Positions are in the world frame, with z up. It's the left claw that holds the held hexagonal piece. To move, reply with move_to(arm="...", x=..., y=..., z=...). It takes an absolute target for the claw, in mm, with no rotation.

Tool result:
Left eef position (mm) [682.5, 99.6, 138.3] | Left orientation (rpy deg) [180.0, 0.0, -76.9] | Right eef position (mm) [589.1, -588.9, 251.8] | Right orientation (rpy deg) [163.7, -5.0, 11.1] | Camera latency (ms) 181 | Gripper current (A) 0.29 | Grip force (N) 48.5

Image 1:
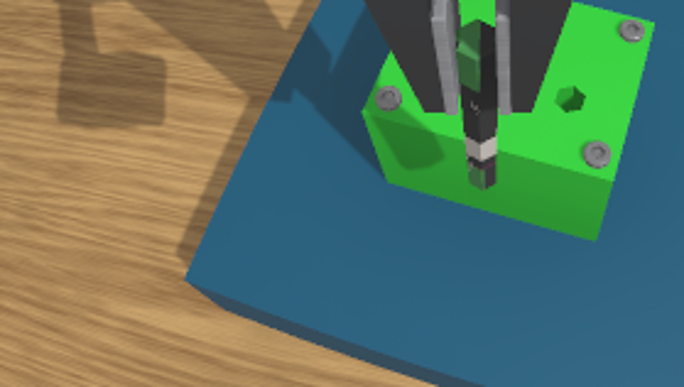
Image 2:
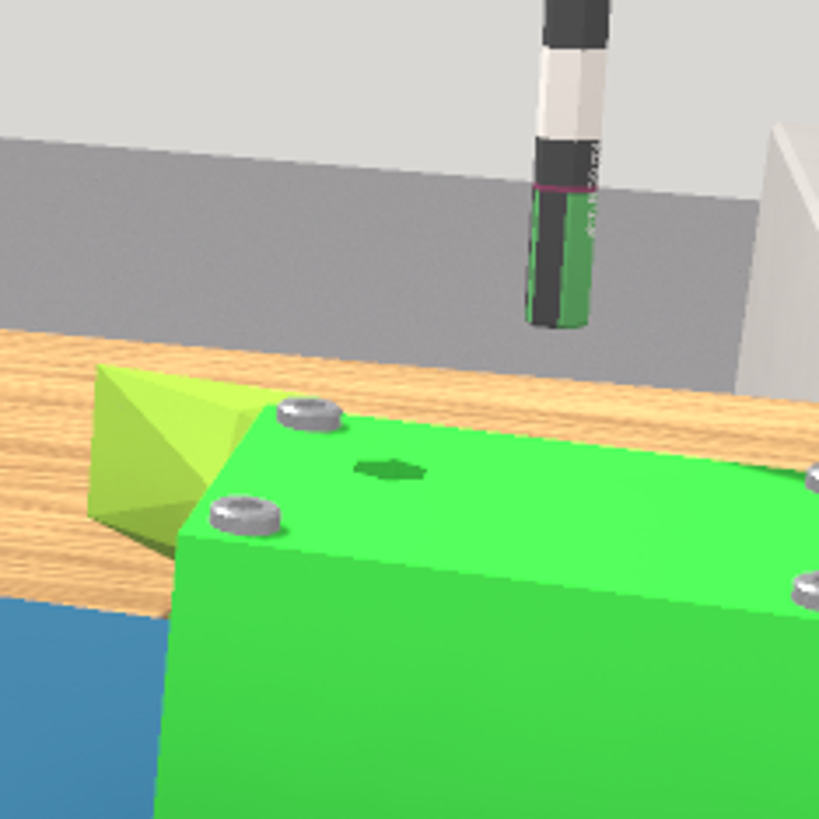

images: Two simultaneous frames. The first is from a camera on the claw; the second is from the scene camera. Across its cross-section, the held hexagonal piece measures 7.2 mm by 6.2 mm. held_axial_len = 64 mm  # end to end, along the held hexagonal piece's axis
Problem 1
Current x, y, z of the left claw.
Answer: [682.5, 99.6, 138.3]
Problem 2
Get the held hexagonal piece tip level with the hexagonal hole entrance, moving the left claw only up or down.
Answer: move_to(arm="left", x=682.5, y=99.6, z=128.9)
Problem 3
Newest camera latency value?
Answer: 181 ms
